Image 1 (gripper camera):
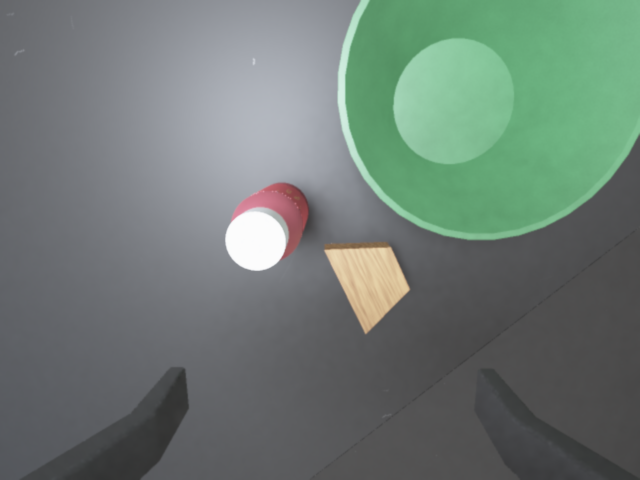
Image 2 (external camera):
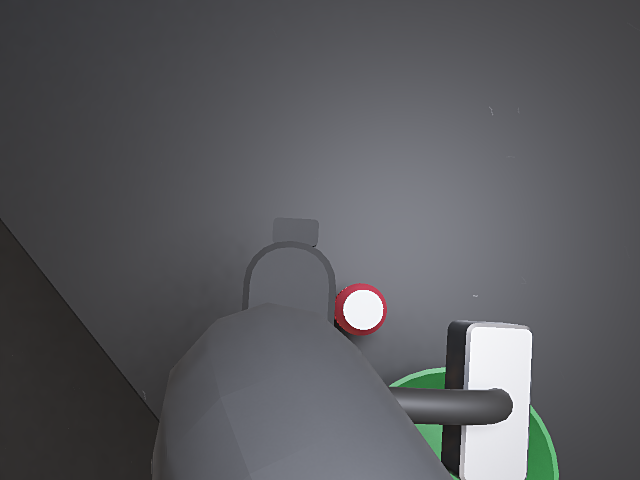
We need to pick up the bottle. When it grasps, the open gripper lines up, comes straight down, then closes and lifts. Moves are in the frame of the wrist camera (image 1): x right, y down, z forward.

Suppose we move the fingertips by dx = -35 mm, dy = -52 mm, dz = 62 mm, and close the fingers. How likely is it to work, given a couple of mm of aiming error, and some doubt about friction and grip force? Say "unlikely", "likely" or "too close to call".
too close to call
